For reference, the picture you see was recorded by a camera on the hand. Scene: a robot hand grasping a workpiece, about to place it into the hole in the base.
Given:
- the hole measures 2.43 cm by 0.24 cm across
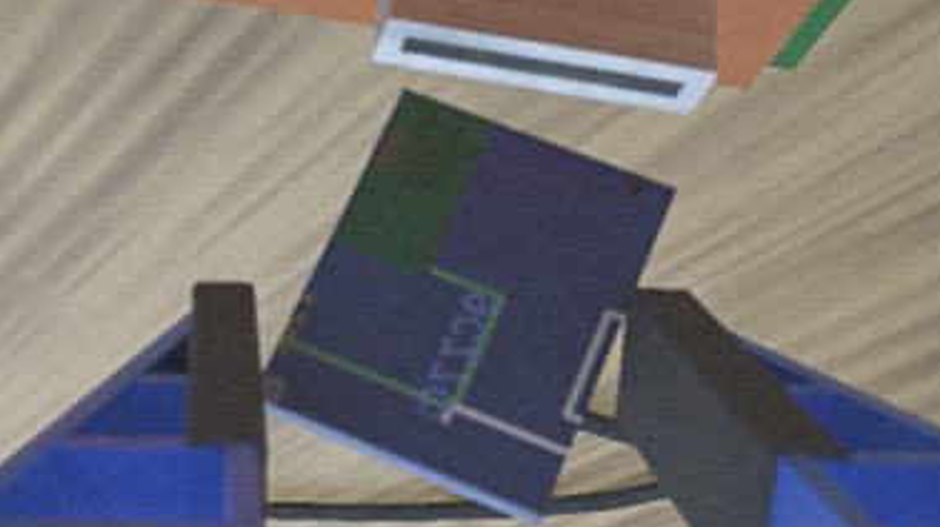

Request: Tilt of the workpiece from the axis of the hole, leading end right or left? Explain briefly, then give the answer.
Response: Leading end at (536, 142)
30 mm back along its center line: (401, 439)
If it were straight, that would be at (520, 474)
The difference has a component of 119.3 px left
At about 13.14 px/mm, that's 119.3 / 13.14 = 9.1 mm
Its tail end leans asin(9.1 / 30) = 18° that way, so its leading end points right
So: right
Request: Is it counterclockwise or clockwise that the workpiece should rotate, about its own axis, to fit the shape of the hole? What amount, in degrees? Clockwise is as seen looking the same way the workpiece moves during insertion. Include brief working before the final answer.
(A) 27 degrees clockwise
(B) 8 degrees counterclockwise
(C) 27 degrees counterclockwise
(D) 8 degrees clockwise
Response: Across its leading end, its midline runs from (403, 93) to (675, 194)
Matched to the hole, that would run from (406, 82) to (668, 203)
So it's rolled about 8° counterclockwise
So: D
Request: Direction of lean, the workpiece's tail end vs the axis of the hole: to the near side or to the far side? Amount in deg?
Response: 5 degrees to the near side
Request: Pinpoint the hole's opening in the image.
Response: (542, 67)
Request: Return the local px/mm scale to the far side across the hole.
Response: 6.9
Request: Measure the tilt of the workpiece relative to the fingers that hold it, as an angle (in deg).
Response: 51
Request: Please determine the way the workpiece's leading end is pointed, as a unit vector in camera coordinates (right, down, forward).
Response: [0.43, -0.83, 0.35]
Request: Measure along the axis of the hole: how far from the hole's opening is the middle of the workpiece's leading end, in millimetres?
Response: 7.5 mm
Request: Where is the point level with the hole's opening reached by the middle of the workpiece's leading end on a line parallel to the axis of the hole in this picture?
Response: (540, 67)
